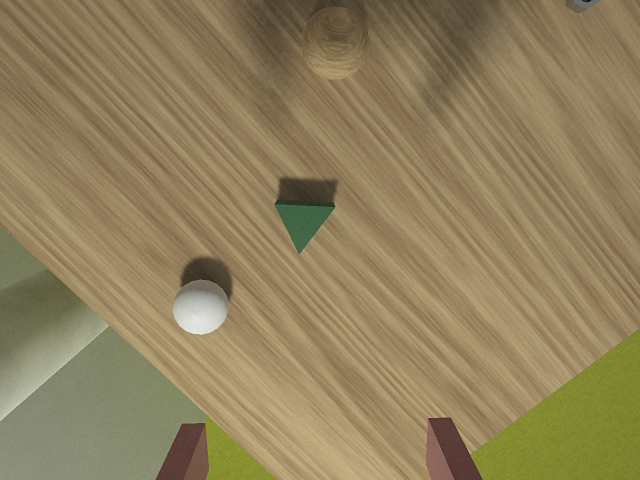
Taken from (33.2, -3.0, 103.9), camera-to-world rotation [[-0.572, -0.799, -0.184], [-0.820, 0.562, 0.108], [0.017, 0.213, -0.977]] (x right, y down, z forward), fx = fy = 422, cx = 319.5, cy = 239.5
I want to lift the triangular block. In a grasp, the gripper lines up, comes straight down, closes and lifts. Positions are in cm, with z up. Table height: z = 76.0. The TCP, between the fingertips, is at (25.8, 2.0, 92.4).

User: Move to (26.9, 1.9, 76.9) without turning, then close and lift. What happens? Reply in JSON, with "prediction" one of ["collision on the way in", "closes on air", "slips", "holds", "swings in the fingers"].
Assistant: {"prediction": "closes on air"}

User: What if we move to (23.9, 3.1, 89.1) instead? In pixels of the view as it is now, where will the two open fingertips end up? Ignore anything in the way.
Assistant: (235, 433) and (405, 430)

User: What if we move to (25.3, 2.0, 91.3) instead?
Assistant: (223, 432) and (424, 427)

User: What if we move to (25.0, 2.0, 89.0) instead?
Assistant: (241, 399) and (414, 396)

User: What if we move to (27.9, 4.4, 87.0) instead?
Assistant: (162, 352) and (320, 349)
